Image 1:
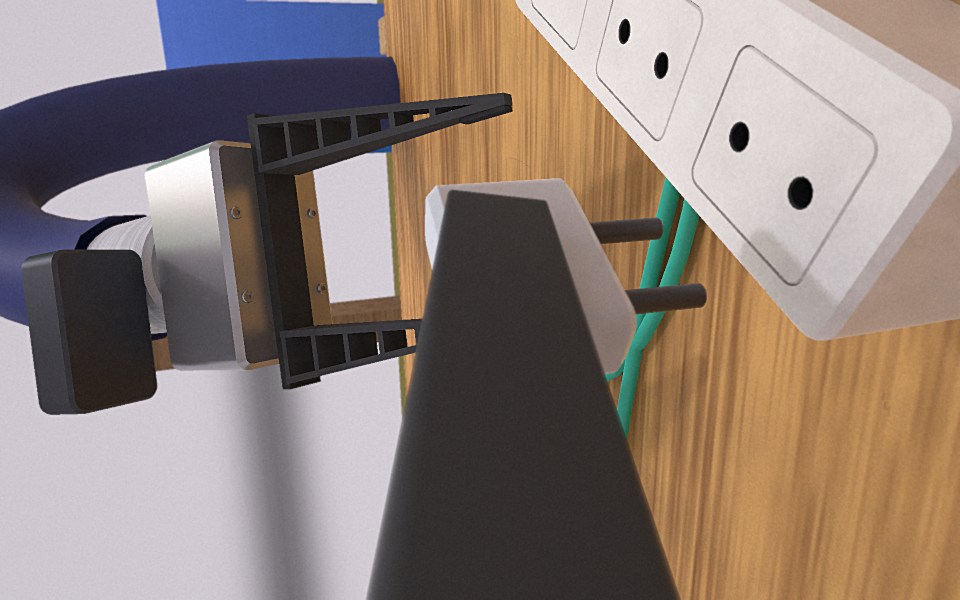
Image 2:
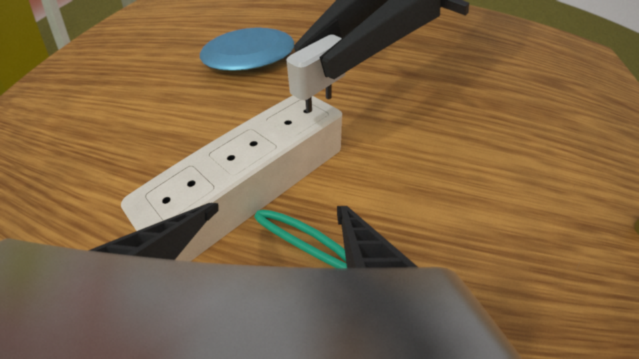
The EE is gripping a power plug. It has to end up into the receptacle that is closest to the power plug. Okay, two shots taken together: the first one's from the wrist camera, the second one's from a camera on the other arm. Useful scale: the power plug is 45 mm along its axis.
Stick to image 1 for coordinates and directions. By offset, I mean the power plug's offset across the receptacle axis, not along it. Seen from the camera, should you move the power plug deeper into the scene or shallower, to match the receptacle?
Shallower
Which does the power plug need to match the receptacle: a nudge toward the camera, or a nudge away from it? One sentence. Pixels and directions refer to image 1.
It needs a nudge toward the camera.
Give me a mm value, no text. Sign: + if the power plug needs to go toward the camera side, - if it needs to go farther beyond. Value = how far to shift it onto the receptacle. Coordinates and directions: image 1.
5.8
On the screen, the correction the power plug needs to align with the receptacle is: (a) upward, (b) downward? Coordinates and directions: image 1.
(a) upward
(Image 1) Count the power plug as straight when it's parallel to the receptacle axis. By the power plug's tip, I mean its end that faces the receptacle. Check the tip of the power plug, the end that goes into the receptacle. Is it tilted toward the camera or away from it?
Toward the camera
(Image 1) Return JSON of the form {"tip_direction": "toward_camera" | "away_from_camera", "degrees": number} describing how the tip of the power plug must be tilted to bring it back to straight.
{"tip_direction": "away_from_camera", "degrees": 6}
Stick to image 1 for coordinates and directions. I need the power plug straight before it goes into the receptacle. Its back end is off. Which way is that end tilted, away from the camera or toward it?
Away from the camera.
